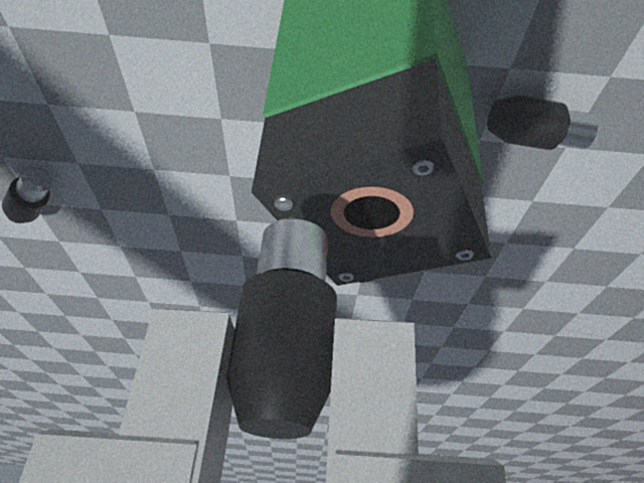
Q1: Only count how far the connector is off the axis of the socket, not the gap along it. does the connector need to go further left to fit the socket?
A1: no
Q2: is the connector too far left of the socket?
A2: yes
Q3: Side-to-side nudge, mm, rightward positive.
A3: 16 mm
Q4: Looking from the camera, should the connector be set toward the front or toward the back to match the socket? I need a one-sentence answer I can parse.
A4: It should be set toward the back.
